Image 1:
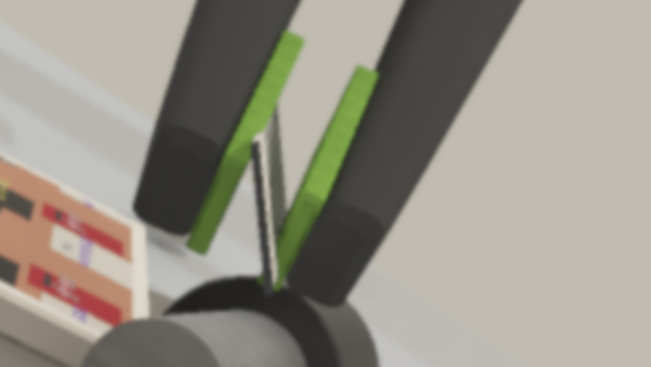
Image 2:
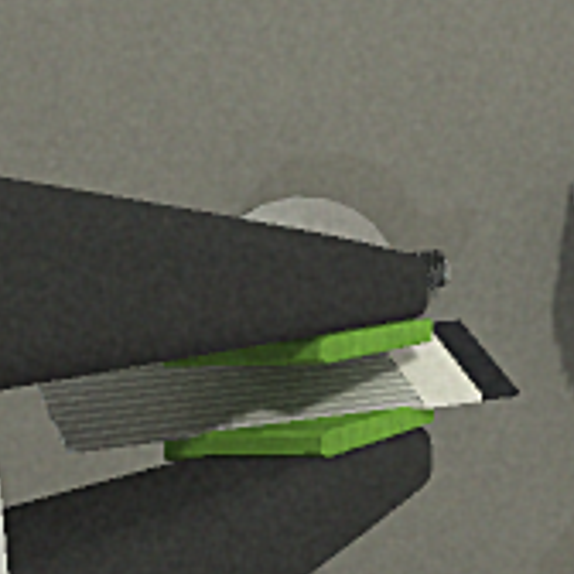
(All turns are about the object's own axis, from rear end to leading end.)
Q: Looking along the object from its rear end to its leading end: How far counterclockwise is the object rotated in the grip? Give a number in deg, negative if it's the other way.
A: -30

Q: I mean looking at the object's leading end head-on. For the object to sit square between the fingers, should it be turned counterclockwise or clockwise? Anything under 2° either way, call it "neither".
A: clockwise

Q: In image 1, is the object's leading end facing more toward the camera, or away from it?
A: toward

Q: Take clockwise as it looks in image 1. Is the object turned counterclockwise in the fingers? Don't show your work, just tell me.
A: yes

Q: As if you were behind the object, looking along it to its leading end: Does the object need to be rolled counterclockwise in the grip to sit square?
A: yes
